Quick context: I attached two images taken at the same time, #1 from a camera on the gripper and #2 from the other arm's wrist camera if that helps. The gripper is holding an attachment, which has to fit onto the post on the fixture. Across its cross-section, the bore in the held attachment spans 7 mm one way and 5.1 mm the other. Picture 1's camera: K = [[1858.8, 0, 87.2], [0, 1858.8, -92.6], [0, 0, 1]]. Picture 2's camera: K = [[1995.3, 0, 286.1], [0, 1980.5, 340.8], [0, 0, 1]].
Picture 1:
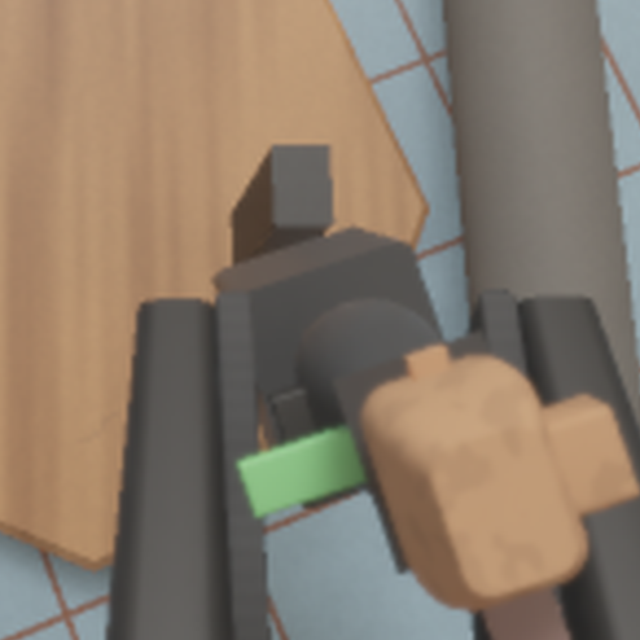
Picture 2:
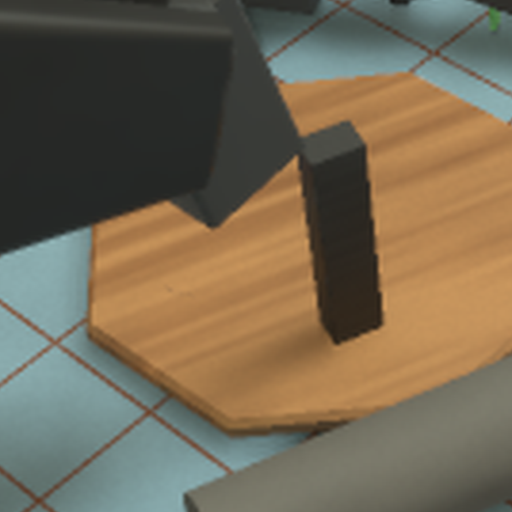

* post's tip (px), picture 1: (302, 184)
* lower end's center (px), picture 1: (314, 336)
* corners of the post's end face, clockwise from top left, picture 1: (271, 143), (330, 143), (334, 225), (274, 225)
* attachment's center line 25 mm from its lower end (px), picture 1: (356, 375)
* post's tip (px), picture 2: (330, 141)
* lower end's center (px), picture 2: (226, 167)
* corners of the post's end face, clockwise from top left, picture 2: (294, 139), (348, 119), (366, 144), (311, 165)
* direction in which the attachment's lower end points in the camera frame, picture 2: [0.31, 0.60, 0.73]
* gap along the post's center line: 2 mm
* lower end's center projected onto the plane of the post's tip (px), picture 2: (228, 180)
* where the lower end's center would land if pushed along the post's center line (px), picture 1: (311, 339)

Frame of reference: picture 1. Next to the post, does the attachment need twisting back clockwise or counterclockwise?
clockwise

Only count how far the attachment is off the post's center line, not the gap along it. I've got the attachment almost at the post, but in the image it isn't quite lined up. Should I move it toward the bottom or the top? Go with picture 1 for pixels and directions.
top

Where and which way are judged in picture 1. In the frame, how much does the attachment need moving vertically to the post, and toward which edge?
12 mm, toward the top edge

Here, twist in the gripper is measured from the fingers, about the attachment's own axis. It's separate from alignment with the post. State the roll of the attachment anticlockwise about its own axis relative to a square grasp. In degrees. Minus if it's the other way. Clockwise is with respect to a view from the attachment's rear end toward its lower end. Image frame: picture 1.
17.6

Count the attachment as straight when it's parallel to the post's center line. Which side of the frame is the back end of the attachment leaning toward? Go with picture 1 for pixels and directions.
Left

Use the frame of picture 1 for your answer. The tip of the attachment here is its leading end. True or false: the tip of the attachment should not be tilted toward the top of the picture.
True

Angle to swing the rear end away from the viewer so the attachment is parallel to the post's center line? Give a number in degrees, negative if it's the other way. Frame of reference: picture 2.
1.1
